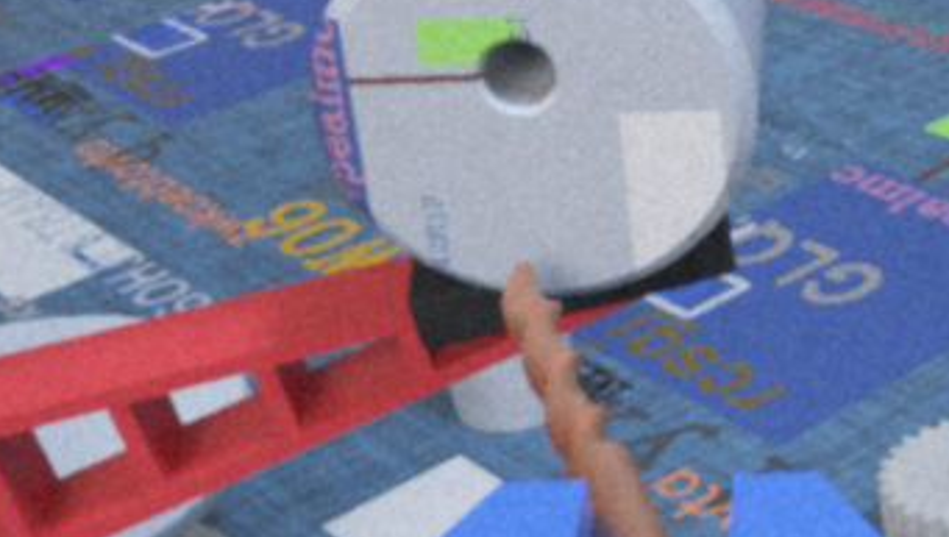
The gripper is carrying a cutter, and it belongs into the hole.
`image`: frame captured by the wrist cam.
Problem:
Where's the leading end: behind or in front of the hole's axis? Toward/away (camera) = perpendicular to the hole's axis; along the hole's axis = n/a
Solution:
behind

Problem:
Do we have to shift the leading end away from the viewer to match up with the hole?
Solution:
no

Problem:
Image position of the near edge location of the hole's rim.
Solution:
(526, 44)

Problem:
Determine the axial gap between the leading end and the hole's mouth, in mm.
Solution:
4.0 mm

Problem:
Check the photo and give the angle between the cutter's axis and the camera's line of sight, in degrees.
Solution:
19.6 degrees

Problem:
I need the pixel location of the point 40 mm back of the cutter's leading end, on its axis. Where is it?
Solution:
(606, 486)

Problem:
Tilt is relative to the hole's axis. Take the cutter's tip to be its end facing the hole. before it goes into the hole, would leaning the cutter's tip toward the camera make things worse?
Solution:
no

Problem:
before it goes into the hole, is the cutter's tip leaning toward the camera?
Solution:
no

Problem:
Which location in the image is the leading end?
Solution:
(522, 286)

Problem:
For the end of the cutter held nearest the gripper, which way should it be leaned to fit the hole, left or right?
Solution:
left

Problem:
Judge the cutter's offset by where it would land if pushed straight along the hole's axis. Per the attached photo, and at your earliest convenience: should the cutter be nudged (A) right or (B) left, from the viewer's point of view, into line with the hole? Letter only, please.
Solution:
B

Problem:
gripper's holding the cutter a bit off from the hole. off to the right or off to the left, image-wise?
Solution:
to the right

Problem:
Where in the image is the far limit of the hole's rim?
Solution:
(510, 108)

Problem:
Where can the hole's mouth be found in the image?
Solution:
(518, 76)

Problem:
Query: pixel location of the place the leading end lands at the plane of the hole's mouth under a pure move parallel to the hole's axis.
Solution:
(528, 261)
